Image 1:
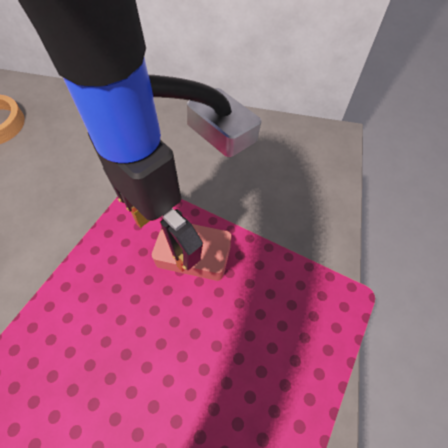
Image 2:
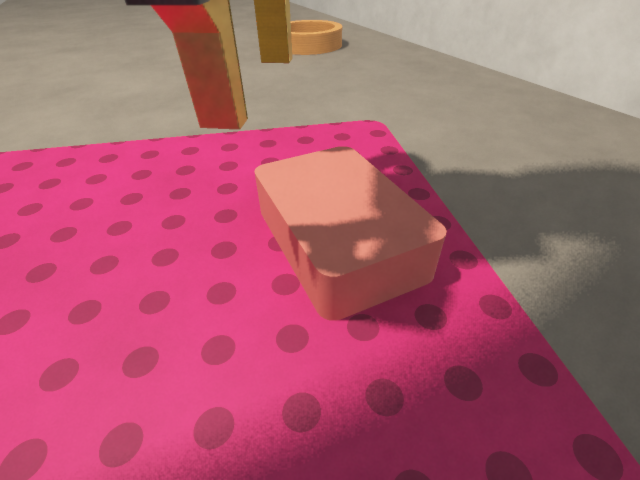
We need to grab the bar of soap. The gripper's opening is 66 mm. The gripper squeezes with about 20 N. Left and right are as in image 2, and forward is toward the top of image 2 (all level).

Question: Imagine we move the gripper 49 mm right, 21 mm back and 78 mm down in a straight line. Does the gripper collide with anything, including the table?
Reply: Yes
